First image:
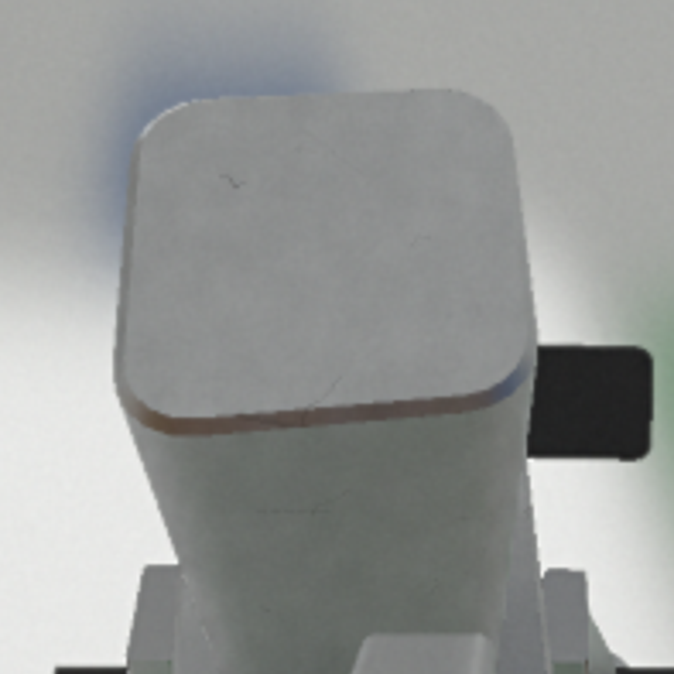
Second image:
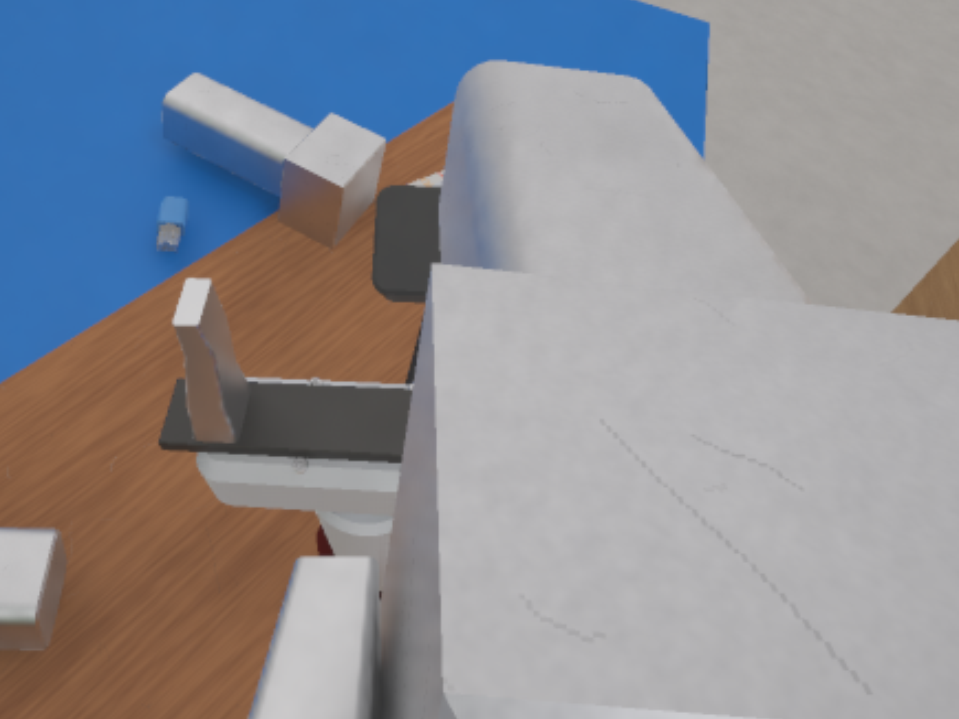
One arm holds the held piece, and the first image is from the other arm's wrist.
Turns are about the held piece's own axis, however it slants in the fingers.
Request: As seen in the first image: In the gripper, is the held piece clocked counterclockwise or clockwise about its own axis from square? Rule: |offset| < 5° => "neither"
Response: counterclockwise

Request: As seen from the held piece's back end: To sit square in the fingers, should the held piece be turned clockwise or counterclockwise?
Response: counterclockwise

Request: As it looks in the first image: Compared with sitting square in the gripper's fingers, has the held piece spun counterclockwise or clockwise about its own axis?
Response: counterclockwise

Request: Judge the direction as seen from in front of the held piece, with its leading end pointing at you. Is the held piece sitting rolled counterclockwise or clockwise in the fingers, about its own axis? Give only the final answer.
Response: counterclockwise
